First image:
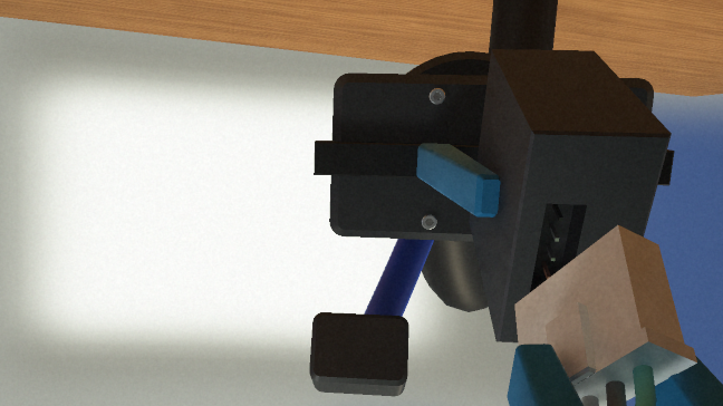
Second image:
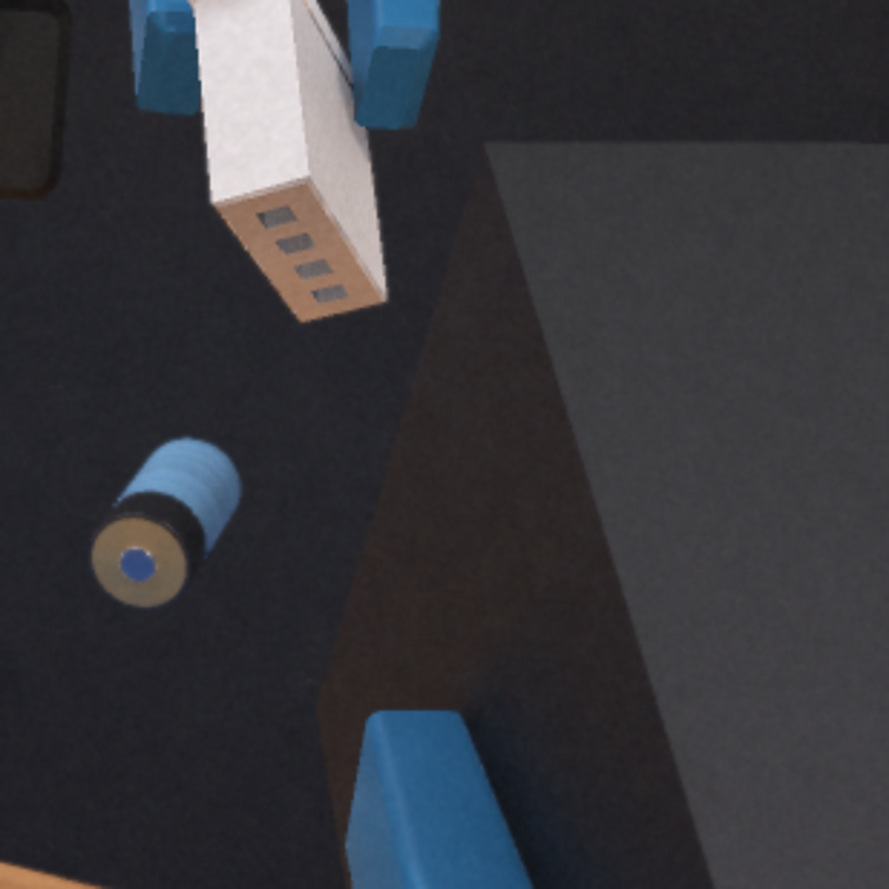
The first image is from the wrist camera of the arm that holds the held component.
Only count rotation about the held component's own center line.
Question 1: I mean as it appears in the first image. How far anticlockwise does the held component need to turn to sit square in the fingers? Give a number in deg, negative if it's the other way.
+26
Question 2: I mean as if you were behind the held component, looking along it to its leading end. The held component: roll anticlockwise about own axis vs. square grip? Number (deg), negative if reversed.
-26
